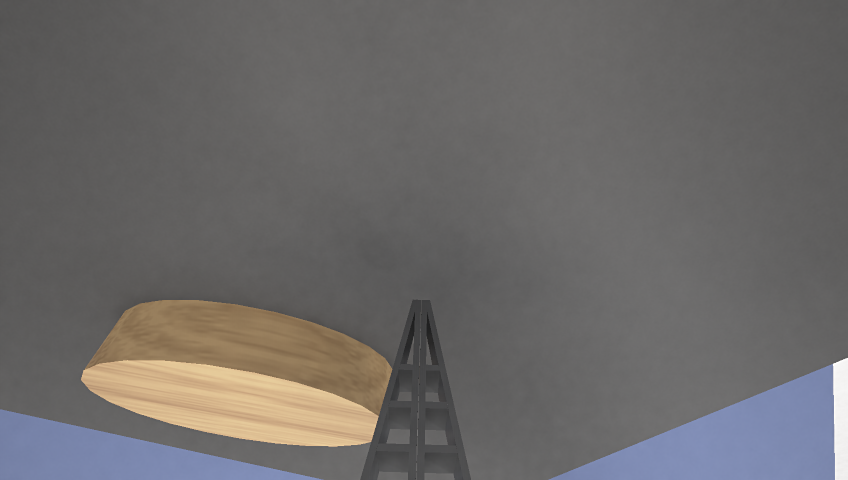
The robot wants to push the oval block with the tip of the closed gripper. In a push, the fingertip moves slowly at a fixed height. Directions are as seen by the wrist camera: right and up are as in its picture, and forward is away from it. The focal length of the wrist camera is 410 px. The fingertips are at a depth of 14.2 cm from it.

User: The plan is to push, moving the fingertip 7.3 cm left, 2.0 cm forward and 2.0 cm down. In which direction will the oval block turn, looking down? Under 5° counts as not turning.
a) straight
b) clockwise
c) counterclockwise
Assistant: c
